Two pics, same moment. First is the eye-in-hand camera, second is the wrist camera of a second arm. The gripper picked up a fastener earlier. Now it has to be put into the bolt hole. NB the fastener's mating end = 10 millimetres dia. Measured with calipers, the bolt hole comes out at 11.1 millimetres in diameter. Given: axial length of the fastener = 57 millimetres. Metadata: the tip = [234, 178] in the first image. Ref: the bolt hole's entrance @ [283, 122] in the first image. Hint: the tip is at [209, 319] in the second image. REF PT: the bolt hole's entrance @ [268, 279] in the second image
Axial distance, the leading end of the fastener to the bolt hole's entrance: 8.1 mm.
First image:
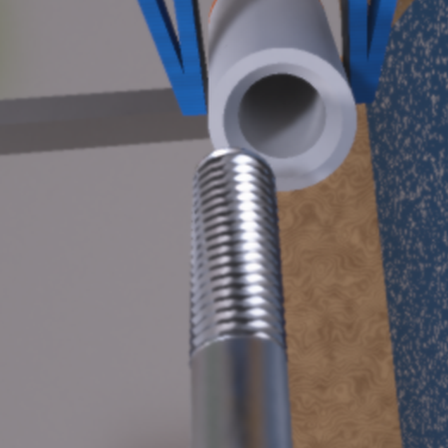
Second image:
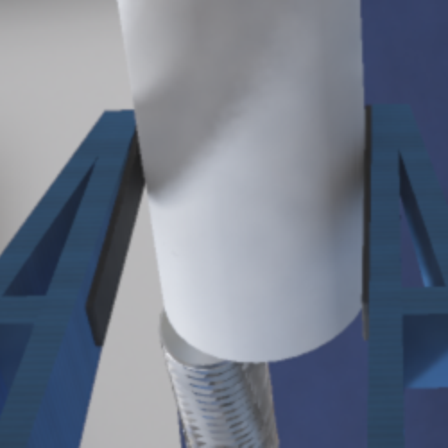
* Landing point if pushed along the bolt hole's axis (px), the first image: [233, 151]
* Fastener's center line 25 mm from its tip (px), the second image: [232, 434]
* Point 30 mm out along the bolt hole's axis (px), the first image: [301, 233]
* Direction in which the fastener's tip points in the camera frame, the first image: [-0.11, -0.77, 0.62]
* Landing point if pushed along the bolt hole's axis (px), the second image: [200, 254]
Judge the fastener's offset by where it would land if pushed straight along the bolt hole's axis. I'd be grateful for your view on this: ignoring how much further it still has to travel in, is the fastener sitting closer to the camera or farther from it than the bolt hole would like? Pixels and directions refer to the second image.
farther
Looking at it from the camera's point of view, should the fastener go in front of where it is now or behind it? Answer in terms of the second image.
front
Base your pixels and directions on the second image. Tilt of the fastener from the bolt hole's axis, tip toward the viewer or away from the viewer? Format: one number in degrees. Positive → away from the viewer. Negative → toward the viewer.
-15
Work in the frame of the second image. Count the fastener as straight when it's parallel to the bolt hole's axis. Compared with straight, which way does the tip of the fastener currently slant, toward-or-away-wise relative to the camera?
Toward the camera
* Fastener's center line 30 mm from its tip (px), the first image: [239, 371]
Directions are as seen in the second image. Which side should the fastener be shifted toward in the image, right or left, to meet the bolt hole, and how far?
Right, 5.7 mm
